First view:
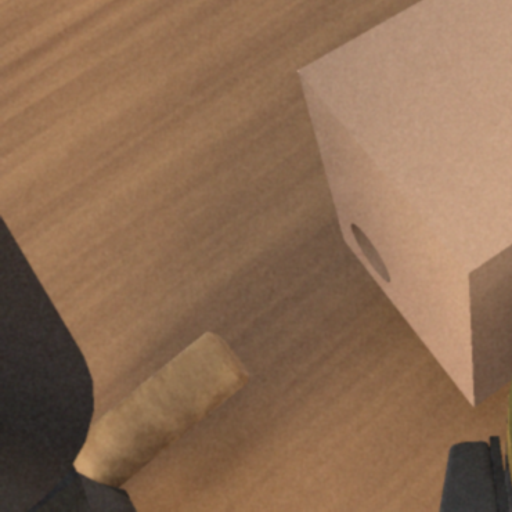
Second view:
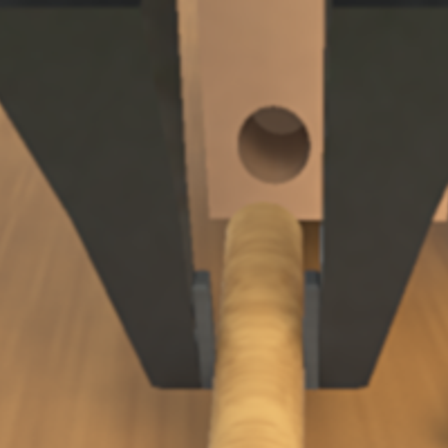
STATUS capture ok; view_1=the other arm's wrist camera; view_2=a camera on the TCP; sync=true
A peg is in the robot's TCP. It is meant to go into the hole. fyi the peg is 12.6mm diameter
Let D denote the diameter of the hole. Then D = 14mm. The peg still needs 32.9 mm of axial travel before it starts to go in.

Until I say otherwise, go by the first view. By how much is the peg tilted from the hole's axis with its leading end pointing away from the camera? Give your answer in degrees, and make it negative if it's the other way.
-9
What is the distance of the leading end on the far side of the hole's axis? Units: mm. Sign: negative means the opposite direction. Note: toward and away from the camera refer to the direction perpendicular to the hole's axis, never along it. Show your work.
The first view: leading end at x=230, y=354, hole at x=370, y=252
The second view: leading end at x=264, y=234, hole at x=274, y=146
Let g be the gap along the axis, d the offset away from the first view's camera, and s the offset downward in the first view
s ≈ 1.7 mm
In the first view it looks 33.1 mm out along the axis: 0.98 g + 0.18 d = 33.1
In the second view it looks 13.3 mm out along the axis: 0.29 g + 0.92 d + 0.28 s = 13.3
Solving: g = 33.1 mm, d = 3.5 mm
So: 3.5
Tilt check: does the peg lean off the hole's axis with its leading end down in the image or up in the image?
Up
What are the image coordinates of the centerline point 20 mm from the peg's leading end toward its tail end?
x=146, y=422
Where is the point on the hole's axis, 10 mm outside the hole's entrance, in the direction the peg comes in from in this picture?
x=328, y=280
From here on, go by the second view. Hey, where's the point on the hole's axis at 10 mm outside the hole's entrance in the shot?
x=271, y=163
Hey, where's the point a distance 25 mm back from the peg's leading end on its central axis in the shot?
x=260, y=327
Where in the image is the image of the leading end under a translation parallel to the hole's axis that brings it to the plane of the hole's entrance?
x=273, y=168
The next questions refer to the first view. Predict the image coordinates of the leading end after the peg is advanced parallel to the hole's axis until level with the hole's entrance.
x=372, y=261
